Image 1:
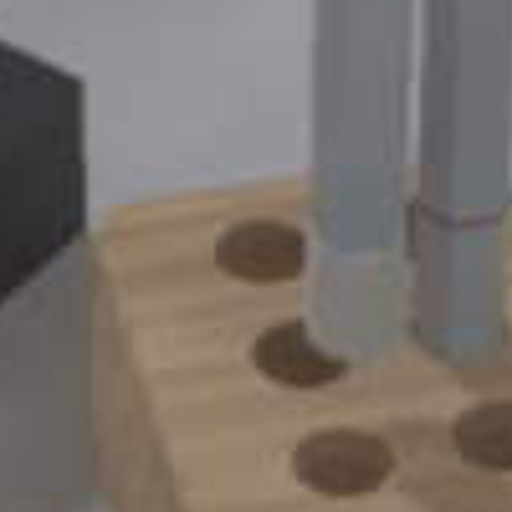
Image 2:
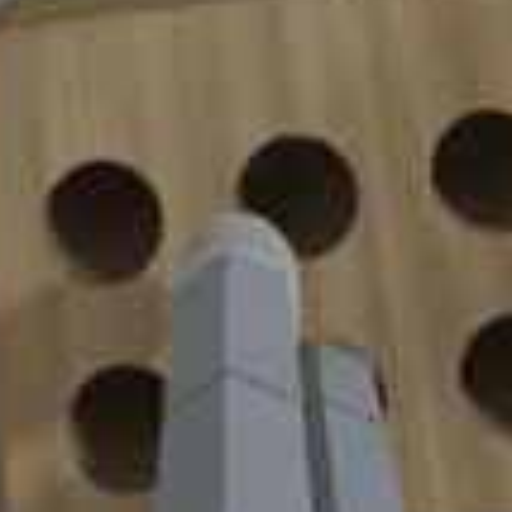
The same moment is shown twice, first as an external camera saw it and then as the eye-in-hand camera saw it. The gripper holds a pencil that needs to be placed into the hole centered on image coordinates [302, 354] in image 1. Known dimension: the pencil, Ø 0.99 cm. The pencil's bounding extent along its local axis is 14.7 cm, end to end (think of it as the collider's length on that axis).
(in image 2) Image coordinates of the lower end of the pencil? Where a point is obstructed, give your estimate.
(234, 272)
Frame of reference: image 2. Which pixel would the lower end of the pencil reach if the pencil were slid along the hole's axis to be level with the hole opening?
(234, 254)
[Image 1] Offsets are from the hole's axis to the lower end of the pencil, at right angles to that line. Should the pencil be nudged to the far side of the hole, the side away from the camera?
Yes
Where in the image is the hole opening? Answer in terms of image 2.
(297, 197)
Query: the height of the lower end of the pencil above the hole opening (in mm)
6.8
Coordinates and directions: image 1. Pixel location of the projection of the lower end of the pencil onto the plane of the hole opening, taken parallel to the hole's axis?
(353, 386)
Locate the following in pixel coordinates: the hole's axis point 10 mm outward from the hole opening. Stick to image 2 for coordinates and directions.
(300, 222)
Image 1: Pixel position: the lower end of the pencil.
(354, 335)
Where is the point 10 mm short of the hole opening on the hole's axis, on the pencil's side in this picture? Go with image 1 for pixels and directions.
(303, 280)
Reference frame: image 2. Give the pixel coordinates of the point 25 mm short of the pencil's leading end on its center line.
(235, 350)
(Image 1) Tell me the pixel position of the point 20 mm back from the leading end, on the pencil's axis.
(359, 183)
